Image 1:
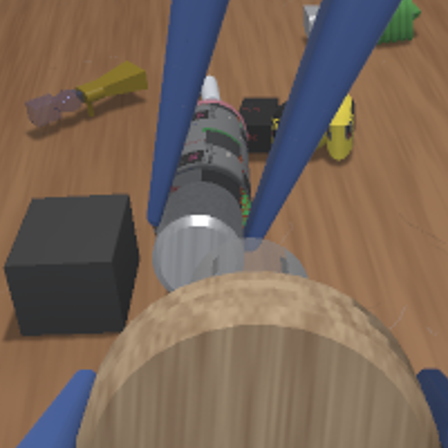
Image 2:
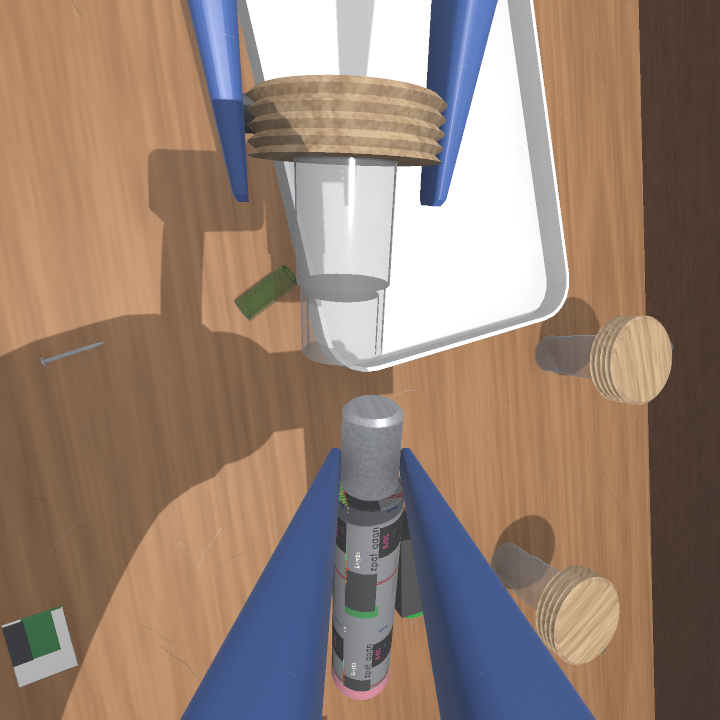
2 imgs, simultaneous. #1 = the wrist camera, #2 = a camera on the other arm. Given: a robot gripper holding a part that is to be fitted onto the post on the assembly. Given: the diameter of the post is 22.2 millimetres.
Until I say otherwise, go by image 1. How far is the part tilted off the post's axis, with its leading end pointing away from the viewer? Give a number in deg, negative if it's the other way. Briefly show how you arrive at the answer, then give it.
If it were straight, the part would be seen about 22° from end-on
It's seen about 22° from end-on
Its rear end leans 22 - 22 = 0°
Answer: 0
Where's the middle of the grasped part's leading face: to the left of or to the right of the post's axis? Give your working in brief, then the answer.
Leading end at (249, 295), post at (197, 261)
Gap along the axis ≈ 22.6 mm
Pushed straight on, it lands at (247, 260)
Its miss has a component of 49.9 px to the right
Scale that way ≈ 4.19 px/mm
Offset = 49.9 / 4.19 = 11.9 mm
Answer: Right
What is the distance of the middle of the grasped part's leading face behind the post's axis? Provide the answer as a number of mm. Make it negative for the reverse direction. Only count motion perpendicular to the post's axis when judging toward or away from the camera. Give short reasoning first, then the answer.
Image 1: leading end at (249, 295), post at (197, 261)
Image 2: leading end at (342, 350), post at (372, 406)
Let g be the gap along the axis, d the offset away from image 1's camera, and s the offset to the right in image 1
s ≈ 11.9 mm
In image 1 it looks 6.1 mm out along the axis: 0.34 g + 0.94 d - 0.07 s = 6.1
In image 2 it looks 17.8 mm out along the axis: 0.88 g + 0.45 d - 0.15 s = 17.8
Solving: g = 22.7 mm, d = -0.8 mm
Answer: -0.8
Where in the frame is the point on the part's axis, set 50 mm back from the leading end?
(254, 408)
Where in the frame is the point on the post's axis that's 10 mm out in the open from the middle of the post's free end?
(196, 276)
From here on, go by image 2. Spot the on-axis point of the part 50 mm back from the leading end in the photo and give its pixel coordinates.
(345, 186)
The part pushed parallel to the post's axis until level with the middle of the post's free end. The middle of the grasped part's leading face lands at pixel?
(341, 411)
